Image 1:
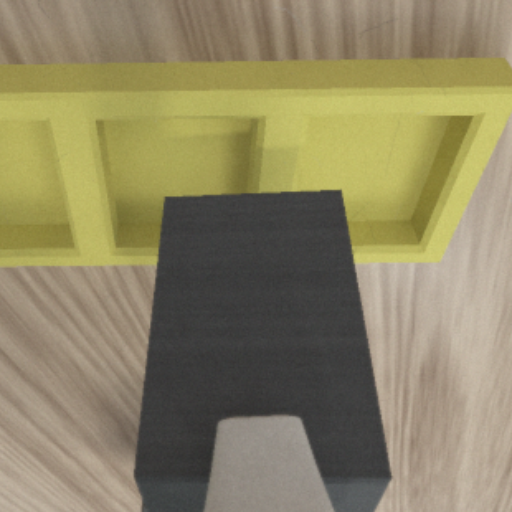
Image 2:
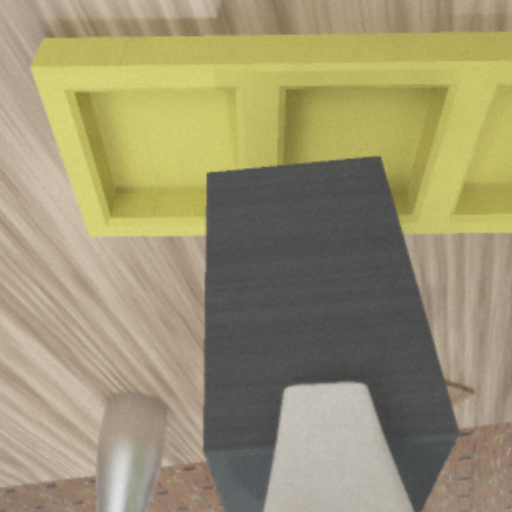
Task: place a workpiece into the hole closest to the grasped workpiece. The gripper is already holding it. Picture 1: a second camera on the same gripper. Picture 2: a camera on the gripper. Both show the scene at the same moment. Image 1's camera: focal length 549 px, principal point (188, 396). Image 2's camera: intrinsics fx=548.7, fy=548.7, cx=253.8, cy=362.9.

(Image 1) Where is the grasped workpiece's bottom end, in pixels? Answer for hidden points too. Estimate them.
(250, 258)
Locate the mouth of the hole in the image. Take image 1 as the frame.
(179, 194)
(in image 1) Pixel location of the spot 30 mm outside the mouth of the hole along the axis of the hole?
(177, 258)
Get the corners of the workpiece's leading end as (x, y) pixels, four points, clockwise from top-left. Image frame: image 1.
(168, 197), (337, 190), (318, 307), (183, 310)
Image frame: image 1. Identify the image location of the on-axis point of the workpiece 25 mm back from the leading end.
(252, 323)
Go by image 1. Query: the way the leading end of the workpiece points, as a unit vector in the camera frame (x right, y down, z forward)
[0.05, -0.83, 0.55]
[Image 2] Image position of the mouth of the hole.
(356, 162)
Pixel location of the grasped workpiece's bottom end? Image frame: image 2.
(294, 228)
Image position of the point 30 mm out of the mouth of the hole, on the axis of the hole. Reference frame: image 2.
(367, 226)
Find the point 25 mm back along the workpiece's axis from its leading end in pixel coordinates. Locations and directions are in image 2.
(302, 293)
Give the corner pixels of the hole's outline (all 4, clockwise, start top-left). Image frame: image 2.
(285, 92), (450, 90), (413, 218), (281, 220)
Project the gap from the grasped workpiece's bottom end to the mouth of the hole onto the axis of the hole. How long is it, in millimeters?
30.4 mm
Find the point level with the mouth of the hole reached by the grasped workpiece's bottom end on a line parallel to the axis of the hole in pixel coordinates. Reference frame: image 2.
(290, 163)
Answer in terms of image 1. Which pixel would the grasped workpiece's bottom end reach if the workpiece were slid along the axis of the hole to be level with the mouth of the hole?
(244, 193)
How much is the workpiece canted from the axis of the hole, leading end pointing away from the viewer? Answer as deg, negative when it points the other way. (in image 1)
0
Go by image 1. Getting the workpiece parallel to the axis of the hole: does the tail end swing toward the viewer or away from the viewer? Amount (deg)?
0°
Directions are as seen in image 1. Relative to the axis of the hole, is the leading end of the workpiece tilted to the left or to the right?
right
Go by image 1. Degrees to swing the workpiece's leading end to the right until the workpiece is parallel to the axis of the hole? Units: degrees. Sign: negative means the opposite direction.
-3
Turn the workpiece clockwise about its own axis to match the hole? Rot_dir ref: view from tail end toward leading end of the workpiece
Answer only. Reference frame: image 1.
yes
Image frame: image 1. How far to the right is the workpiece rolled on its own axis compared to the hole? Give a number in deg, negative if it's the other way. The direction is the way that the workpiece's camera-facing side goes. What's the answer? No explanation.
-4
